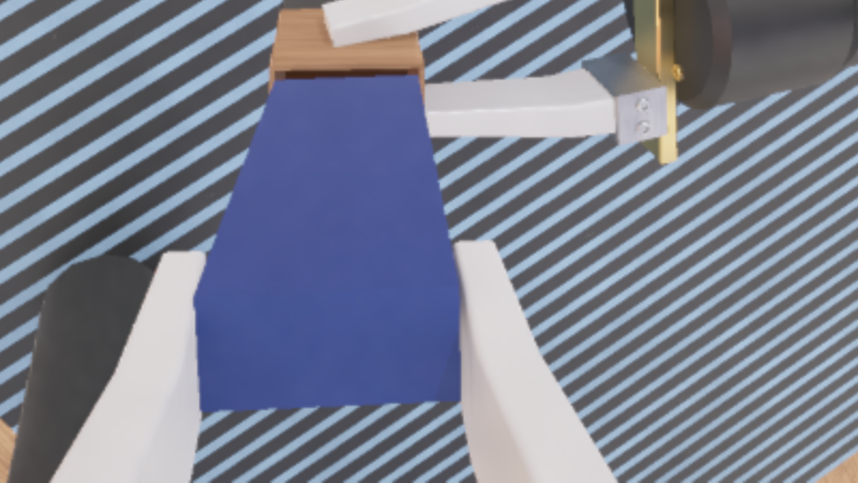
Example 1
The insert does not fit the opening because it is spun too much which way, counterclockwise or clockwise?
counterclockwise

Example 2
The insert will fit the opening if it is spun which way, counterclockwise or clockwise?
clockwise

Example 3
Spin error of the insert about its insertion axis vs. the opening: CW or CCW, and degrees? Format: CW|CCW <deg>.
CCW 1.8

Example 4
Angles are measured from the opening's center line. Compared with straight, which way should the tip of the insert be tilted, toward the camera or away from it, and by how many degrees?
Toward the camera, 8.6°

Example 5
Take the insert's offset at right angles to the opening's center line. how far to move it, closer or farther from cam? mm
farther, 4.7 mm

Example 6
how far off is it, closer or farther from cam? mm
closer, 4.7 mm

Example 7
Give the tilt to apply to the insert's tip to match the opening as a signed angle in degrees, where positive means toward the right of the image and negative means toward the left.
-1.9°

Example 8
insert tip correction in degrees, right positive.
-1.9

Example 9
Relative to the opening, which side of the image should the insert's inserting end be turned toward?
Left
